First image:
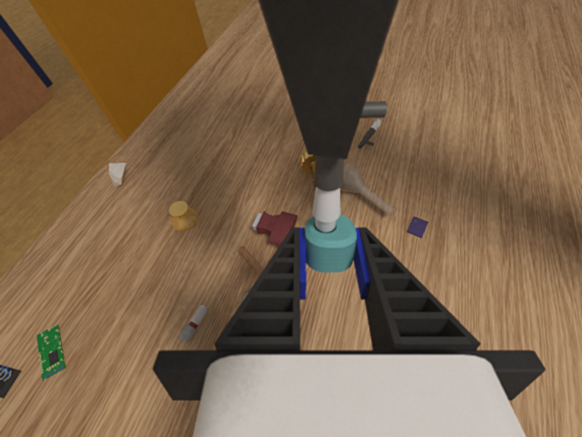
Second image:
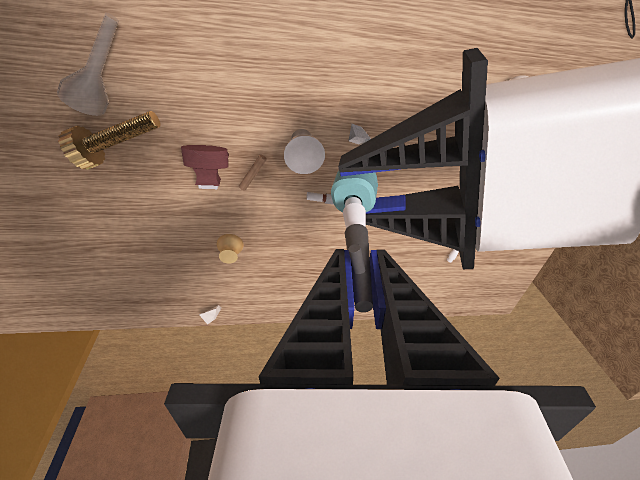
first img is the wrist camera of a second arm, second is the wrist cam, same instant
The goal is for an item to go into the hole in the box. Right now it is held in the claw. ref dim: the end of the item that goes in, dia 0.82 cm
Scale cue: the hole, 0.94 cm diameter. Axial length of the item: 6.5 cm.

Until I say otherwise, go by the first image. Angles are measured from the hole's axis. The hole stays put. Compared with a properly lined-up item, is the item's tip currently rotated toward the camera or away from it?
The tip is rotated 11° away from the camera.
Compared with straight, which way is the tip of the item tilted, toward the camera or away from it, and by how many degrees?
Away from the camera, 11°
